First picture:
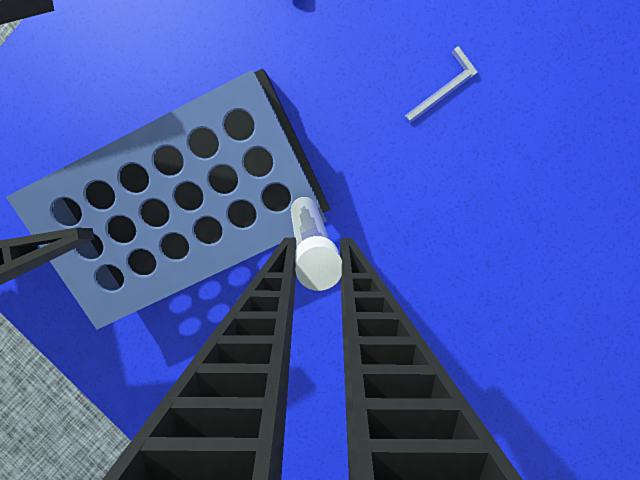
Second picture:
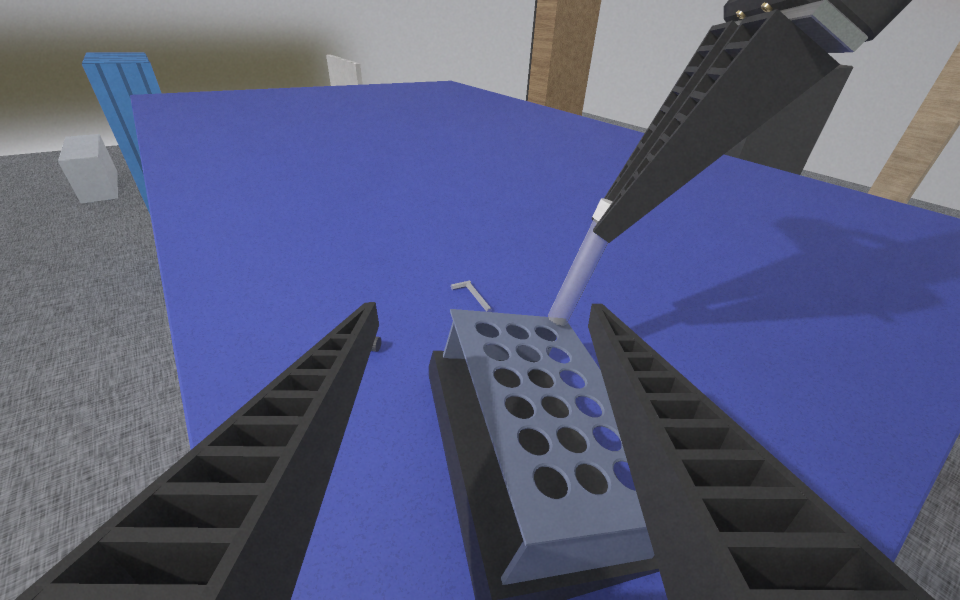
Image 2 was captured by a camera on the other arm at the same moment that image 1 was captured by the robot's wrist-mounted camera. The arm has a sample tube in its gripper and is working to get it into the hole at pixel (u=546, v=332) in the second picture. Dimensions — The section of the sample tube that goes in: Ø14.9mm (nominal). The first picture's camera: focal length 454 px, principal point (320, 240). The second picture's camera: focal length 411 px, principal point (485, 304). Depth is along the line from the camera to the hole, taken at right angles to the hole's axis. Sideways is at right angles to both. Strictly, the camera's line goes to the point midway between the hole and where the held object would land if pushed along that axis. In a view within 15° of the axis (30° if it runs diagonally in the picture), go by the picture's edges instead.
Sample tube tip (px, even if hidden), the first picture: (303, 209)
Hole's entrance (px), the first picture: (276, 197)
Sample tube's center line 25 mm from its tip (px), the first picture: (307, 221)
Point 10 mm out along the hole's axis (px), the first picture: (275, 201)
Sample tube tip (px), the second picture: (556, 320)
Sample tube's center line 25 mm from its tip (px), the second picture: (571, 290)
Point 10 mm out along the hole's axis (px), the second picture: (551, 321)
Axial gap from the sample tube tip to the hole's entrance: 3.4 mm
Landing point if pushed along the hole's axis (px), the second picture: (555, 324)
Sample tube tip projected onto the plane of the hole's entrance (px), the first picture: (304, 208)
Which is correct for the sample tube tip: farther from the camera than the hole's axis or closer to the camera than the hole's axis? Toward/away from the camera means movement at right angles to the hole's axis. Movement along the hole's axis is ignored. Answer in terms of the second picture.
Farther
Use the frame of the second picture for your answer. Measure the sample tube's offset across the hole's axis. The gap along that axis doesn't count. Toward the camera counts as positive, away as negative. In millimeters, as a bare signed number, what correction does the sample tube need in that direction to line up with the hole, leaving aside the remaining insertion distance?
16.2
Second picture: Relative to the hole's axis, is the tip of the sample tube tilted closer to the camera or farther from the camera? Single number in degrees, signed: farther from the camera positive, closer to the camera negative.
-5
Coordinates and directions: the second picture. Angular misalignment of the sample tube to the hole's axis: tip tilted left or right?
Left
